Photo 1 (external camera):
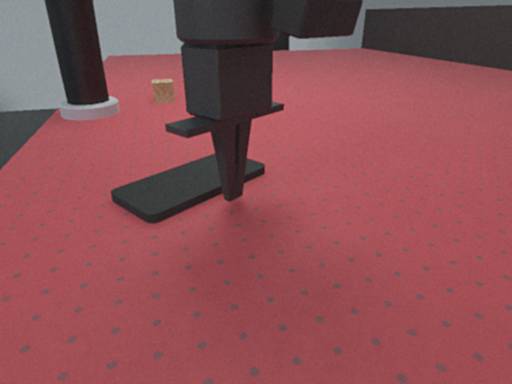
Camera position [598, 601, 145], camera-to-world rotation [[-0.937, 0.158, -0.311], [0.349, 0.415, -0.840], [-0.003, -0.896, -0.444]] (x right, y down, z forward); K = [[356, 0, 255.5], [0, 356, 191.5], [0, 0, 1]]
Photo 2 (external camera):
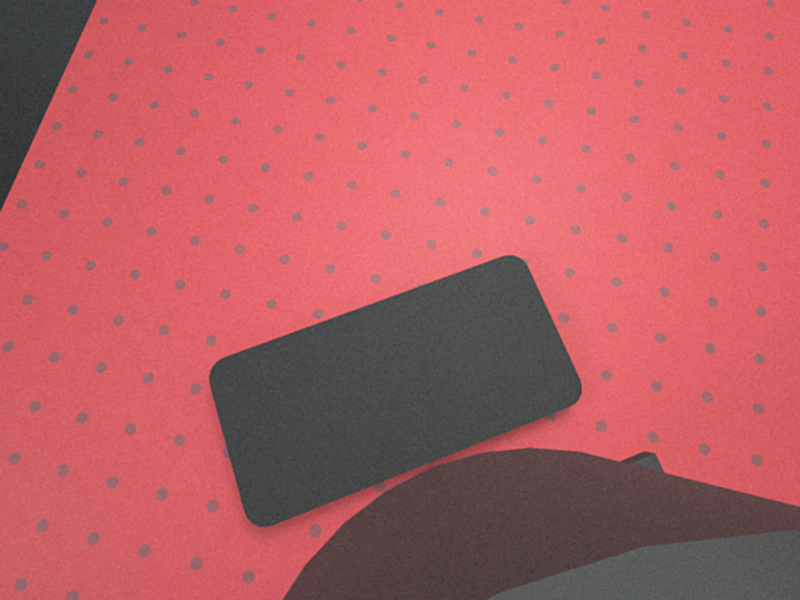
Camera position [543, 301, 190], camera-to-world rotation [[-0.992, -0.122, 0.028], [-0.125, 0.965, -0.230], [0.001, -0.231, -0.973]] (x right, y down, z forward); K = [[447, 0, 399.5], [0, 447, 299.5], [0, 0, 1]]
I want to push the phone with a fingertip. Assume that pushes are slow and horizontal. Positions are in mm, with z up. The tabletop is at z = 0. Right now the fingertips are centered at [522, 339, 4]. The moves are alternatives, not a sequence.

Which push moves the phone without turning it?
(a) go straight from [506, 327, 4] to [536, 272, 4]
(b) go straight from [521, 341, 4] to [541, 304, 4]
(b)

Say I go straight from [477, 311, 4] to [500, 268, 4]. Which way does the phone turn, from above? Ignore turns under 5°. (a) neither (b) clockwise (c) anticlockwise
c

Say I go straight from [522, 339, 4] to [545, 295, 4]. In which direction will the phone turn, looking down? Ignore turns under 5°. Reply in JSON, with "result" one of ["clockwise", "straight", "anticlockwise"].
{"result": "straight"}

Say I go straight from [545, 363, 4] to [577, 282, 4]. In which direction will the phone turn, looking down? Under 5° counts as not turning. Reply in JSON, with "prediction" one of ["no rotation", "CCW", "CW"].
{"prediction": "CW"}

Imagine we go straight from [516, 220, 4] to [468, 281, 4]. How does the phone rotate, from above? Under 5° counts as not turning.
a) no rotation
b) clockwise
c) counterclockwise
b

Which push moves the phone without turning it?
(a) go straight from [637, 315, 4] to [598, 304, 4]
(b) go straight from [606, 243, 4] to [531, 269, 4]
(a)

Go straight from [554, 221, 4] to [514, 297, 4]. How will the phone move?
It slides, and turns clockwise by about 35° (seen from above).

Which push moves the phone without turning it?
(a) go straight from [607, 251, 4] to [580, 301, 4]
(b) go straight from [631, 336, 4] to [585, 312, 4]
(b)

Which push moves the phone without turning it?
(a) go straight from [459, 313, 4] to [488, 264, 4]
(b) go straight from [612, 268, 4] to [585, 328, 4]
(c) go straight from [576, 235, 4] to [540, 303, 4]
(c)

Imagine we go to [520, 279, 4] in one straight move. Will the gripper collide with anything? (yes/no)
yes

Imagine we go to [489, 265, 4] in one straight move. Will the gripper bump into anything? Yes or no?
Yes
